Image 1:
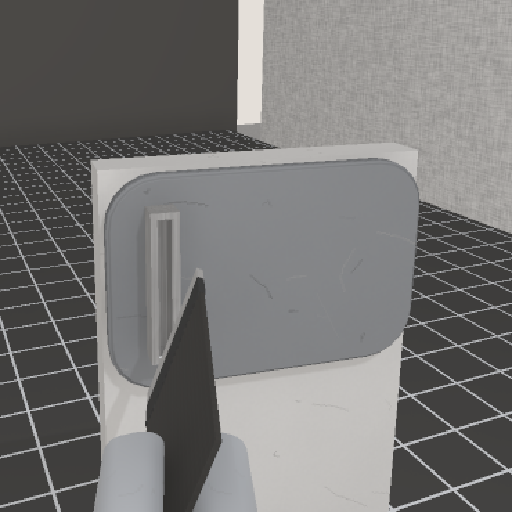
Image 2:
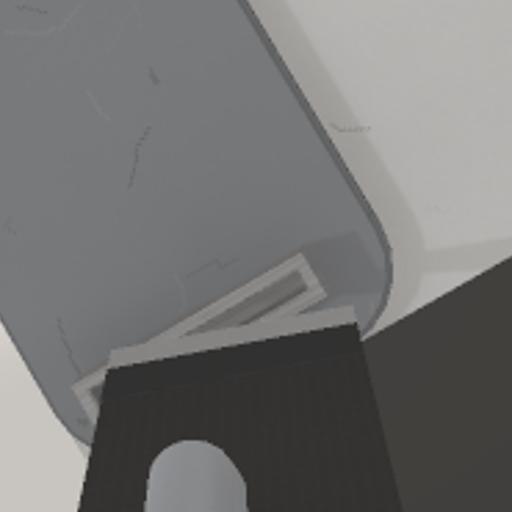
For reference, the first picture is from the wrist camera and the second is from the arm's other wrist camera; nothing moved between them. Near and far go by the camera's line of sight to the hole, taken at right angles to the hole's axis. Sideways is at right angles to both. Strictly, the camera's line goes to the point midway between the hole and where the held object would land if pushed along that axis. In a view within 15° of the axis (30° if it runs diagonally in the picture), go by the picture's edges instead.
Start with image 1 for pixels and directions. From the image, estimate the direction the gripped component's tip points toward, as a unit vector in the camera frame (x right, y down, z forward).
[-0.02, -0.22, 0.98]
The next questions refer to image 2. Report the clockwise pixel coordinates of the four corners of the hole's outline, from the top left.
[89, 391], [296, 271], [307, 290], [100, 409]
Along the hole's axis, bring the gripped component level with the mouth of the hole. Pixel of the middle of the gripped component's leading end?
[239, 317]
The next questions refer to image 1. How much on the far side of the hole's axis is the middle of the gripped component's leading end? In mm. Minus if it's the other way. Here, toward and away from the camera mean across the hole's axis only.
5
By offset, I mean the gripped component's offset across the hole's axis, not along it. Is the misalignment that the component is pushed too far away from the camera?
Yes
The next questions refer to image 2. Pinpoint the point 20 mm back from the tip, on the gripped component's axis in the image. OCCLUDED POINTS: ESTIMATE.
[233, 438]
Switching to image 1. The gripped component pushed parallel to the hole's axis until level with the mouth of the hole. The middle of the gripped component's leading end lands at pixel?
[166, 317]
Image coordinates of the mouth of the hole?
[166, 290]
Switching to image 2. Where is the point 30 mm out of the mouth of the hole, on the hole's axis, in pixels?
[146, 434]
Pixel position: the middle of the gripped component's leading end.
[232, 332]
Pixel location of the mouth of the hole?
[197, 341]
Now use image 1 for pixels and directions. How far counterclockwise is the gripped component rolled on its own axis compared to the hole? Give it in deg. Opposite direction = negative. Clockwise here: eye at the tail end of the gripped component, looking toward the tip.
-20
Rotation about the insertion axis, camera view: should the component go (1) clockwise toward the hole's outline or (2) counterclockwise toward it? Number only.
2
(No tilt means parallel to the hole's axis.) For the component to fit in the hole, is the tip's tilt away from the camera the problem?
Yes
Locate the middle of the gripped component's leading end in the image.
[174, 332]
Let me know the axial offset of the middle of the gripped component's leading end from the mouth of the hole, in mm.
6 mm
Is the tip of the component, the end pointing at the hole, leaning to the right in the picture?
Yes
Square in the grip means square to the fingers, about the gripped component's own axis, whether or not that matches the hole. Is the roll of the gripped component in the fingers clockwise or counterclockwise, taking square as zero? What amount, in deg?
Clockwise, 20°
